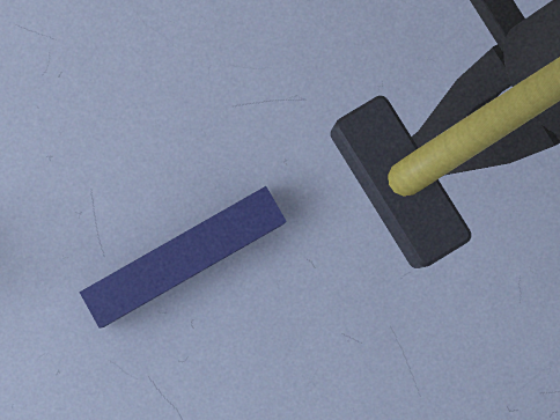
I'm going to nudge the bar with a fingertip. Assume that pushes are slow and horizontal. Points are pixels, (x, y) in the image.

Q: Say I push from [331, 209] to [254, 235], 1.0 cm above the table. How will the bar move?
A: It slides along with almost no turn.
